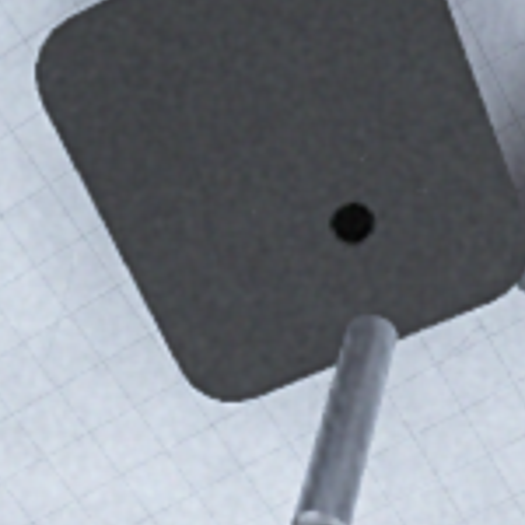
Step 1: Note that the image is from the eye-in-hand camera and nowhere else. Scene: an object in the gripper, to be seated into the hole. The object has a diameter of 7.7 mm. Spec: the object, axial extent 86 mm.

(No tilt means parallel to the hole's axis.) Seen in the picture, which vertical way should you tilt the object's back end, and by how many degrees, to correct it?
Up, 24°
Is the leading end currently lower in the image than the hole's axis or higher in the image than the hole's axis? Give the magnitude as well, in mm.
Higher, 0.1 mm
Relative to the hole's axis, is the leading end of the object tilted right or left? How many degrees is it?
Right, 12°
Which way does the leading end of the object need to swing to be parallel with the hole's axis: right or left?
Left
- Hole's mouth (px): (352,224)
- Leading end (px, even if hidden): (372,330)
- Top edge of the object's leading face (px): (372,315)
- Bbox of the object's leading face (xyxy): [353, 315, 392, 344]
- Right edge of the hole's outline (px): (372,224)
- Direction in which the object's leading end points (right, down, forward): [0.24, -0.75, 0.62]
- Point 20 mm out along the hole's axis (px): (355,250)
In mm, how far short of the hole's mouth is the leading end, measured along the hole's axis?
Can't tell exactly when looking along the axis: probably 51 to 76 mm. A look from the side would settle it.
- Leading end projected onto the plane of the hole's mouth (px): (358,223)
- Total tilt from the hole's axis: 27°
